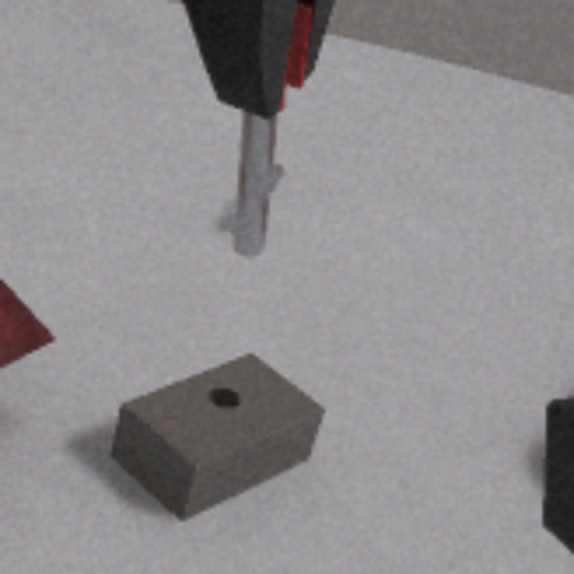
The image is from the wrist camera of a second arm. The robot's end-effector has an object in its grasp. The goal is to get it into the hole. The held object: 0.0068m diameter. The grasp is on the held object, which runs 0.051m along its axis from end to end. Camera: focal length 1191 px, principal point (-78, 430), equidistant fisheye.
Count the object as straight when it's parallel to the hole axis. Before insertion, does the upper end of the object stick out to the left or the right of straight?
left
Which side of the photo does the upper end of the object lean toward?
The left.
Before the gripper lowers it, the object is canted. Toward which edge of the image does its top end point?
Left
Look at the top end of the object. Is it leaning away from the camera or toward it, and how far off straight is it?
Toward the camera, 15 degrees
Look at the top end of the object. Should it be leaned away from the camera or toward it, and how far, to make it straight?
Away from the camera, 15 degrees
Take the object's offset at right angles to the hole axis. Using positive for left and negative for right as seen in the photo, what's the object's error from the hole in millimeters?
+2.8 mm
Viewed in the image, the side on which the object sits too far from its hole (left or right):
Left
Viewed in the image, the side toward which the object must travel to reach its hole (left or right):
Right
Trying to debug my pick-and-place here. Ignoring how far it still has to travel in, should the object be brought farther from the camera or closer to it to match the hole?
Farther
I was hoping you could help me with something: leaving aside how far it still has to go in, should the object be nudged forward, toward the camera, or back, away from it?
back
